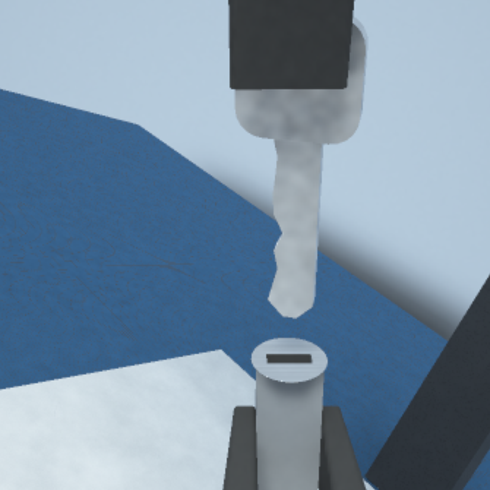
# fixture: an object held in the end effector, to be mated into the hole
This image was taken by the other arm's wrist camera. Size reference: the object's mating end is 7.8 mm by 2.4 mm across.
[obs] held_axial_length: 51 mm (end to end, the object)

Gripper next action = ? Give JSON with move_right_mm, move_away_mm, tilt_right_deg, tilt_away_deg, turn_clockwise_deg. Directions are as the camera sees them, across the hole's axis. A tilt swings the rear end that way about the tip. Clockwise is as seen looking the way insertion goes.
{"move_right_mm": 0.0, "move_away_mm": 0.9, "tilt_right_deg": 0, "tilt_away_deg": 8, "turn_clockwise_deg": -15}
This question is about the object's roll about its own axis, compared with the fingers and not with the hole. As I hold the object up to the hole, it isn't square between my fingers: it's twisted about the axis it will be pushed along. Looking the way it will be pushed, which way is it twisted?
Clockwise
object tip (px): [290, 312]
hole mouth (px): [289, 358]
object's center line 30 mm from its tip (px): [296, 155]
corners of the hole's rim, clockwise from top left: [266, 354], [310, 354], [312, 363], [266, 363]
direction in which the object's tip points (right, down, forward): [0.01, 0.89, 0.46]
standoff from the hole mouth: 10.0 mm
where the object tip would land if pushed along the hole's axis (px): [289, 361]
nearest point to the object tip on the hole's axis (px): [290, 310]
